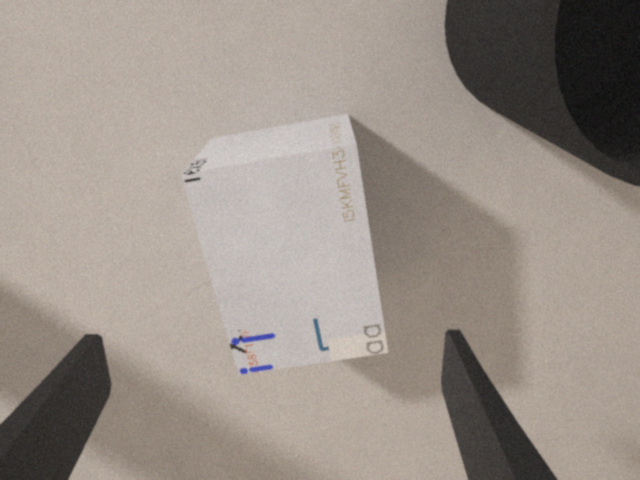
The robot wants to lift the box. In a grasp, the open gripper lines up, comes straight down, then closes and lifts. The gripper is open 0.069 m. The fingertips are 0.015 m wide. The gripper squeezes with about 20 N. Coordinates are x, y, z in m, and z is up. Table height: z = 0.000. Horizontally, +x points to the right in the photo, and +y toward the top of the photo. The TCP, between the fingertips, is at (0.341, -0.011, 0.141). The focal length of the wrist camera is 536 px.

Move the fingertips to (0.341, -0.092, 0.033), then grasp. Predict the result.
The fingers miss it, and close on air.

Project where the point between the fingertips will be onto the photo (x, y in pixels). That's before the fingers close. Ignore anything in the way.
(298, 366)

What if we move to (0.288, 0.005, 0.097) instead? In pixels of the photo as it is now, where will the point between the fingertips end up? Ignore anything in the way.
(86, 213)
